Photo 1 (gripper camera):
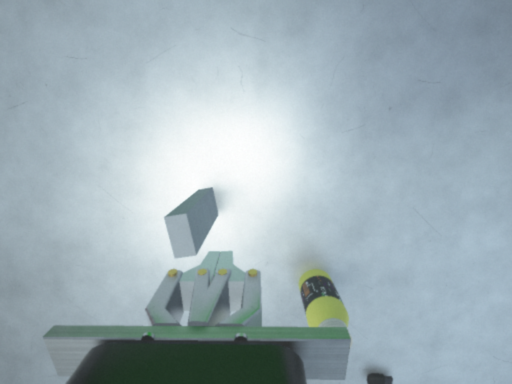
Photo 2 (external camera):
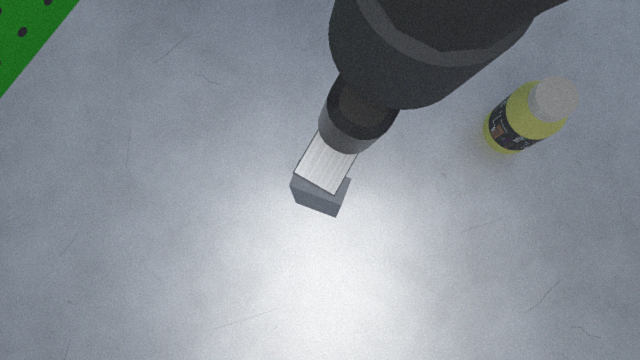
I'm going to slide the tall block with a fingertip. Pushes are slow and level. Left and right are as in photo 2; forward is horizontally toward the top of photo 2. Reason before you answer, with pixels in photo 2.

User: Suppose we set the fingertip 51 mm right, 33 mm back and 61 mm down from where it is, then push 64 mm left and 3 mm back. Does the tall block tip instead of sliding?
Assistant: Center of mass: (319, 192)
Path: (423, 182) to (328, 186)
The push is 87 mm up, and the edge of the base is 19 mm past the center of mass.
Tipping takes table friction over about 0.2, and most tables have more.
Answer: Yes
